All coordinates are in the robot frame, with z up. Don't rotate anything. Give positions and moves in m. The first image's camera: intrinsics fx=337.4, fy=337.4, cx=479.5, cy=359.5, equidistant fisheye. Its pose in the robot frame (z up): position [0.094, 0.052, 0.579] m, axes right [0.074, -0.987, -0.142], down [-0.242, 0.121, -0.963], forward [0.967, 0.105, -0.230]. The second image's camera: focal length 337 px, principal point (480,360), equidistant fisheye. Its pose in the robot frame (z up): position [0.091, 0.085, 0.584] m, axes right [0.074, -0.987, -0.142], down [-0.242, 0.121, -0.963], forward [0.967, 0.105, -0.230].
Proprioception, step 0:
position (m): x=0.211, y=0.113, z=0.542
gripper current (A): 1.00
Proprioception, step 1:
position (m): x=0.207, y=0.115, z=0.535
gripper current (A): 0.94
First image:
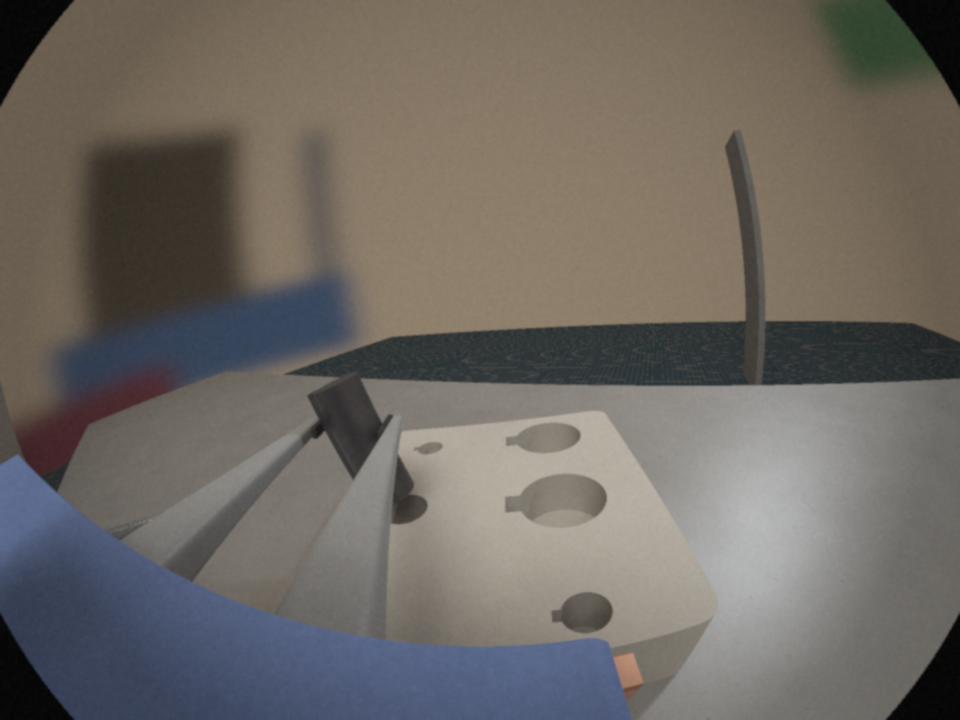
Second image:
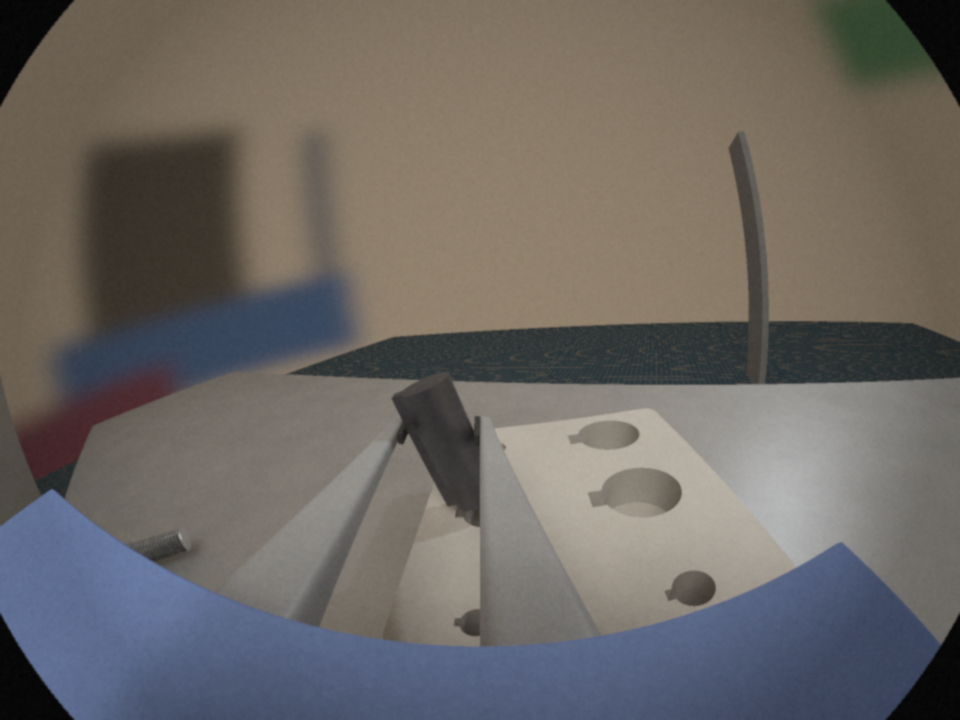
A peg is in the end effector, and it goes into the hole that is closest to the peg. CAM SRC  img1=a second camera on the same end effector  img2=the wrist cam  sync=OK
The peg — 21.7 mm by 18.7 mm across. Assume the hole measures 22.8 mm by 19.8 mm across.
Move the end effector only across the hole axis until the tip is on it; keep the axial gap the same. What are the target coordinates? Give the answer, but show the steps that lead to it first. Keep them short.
Now at x=0.207, y=0.115, z=0.535
Move by x=-0.003, y=-0.004, z=0.000
x: 0.207 - 0.003 = 0.204
y: 0.115 - 0.004 = 0.111
z: 0.535 + 0.000 = 0.535
Answer: x=0.204, y=0.111, z=0.535
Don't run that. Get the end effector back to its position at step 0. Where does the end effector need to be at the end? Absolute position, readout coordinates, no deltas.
x=0.211, y=0.113, z=0.542
